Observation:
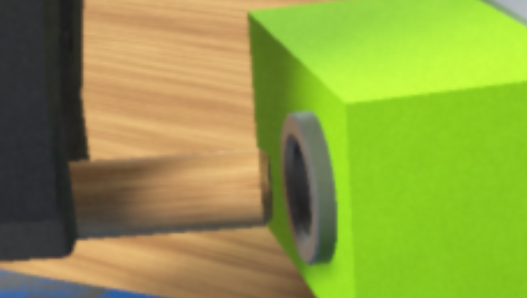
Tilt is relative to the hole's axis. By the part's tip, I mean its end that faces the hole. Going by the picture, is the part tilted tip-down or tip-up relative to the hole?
tip-down

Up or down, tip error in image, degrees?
Down 3°

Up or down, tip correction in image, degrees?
Up 3°

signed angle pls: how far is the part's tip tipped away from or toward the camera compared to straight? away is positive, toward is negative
-14°

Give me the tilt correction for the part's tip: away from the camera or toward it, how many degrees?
Away from the camera, 14°

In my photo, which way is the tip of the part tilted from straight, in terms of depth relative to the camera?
Toward the camera

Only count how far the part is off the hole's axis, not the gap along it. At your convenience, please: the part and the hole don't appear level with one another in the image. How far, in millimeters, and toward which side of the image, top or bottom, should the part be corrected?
Toward the bottom, 0.9 mm
